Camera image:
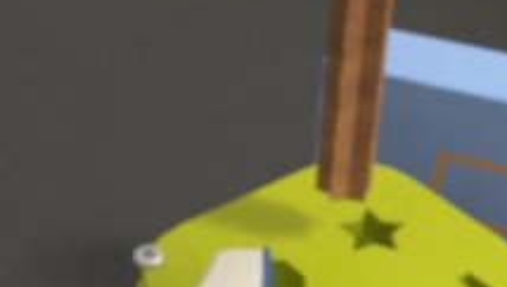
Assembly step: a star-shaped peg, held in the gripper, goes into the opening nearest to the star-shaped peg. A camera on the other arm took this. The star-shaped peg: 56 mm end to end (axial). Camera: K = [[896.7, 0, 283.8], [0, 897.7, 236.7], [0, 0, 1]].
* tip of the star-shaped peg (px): (344, 194)
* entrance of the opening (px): (370, 229)
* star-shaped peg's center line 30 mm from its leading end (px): (360, 33)
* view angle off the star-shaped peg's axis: 70 degrees
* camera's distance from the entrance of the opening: 17.5 cm
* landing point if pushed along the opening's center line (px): (339, 230)
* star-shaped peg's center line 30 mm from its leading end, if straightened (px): (361, 50)

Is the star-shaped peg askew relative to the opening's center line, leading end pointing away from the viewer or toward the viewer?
toward

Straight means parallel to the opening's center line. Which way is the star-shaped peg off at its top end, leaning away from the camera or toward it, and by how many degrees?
Away from the camera, 16°
